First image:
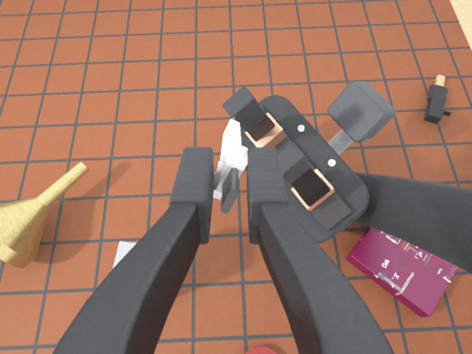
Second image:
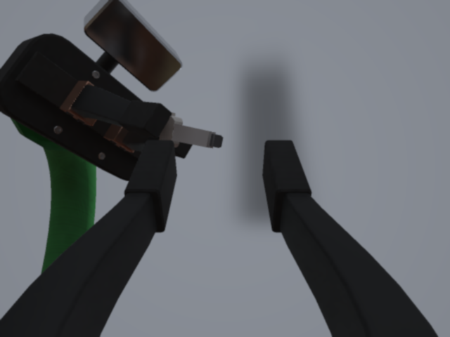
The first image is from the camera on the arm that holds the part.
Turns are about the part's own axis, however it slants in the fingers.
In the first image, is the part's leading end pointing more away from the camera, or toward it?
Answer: Away

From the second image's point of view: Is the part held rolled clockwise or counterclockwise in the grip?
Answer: Counterclockwise
